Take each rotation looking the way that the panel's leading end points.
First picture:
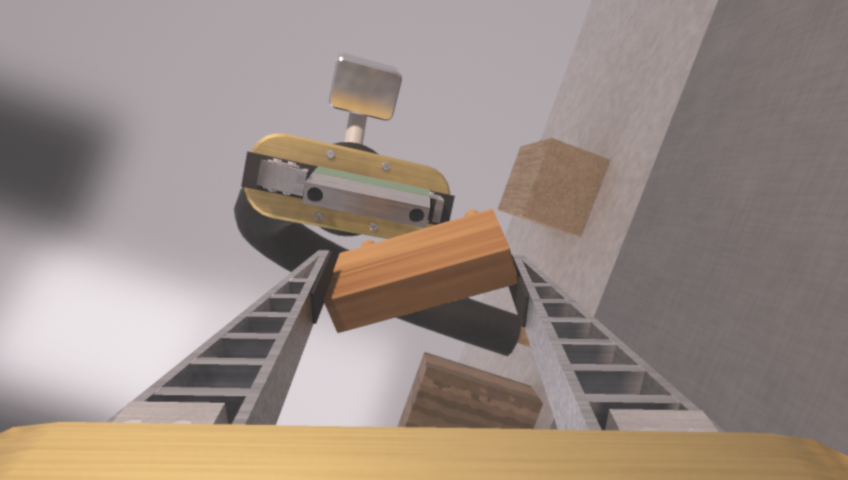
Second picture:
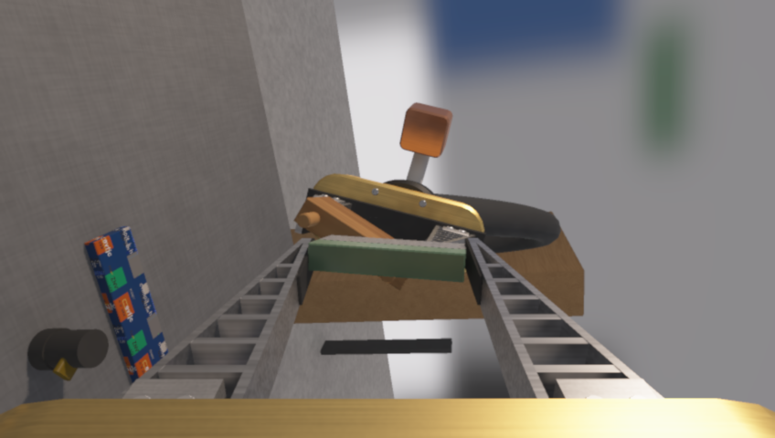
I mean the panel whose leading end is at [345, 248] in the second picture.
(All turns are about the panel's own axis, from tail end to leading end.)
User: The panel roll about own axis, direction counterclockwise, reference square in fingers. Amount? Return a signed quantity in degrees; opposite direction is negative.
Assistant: 18
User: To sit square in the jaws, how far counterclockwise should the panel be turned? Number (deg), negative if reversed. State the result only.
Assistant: -18
